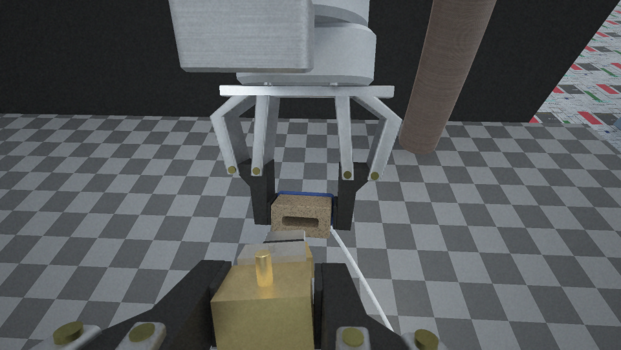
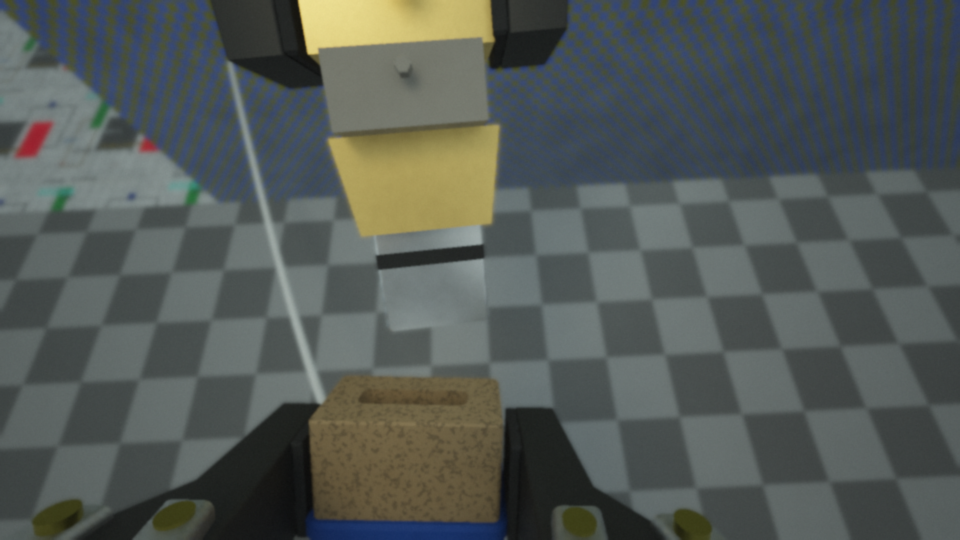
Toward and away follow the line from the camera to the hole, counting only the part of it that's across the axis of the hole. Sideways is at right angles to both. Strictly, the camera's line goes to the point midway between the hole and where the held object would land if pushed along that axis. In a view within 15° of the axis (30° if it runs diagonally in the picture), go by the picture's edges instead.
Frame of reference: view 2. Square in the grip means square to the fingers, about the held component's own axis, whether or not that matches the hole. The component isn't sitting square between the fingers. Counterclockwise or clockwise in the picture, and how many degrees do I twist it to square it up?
Clockwise, 5.0°
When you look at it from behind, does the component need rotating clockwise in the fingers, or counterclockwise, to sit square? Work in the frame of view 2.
clockwise
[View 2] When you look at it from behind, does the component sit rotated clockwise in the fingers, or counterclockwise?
counterclockwise
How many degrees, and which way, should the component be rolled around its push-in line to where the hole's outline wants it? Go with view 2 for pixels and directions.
5.0° clockwise.
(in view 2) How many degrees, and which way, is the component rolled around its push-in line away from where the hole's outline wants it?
5.0° counterclockwise.
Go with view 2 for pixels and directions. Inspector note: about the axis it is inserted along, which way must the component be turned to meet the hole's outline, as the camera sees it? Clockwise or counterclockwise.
clockwise
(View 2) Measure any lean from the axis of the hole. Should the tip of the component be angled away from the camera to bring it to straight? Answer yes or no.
no
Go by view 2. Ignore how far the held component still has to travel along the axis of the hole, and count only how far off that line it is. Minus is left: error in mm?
5.0 mm
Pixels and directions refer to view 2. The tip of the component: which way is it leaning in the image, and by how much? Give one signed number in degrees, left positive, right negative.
-7.0°
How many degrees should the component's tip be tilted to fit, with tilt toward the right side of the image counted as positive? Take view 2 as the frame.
-7.0°
